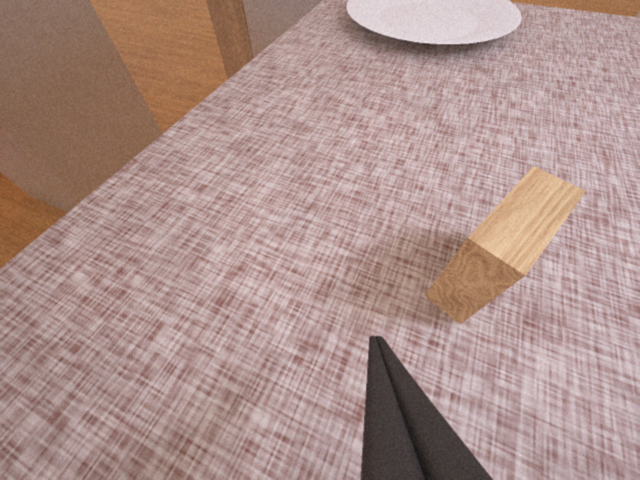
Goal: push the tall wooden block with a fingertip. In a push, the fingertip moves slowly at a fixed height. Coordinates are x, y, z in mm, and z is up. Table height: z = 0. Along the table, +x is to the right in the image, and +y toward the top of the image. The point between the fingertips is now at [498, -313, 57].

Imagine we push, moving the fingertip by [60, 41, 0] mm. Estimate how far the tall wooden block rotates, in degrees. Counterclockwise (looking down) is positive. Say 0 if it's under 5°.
0

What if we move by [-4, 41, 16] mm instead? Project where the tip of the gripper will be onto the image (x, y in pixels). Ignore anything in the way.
[359, 230]

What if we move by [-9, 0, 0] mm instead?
[350, 342]
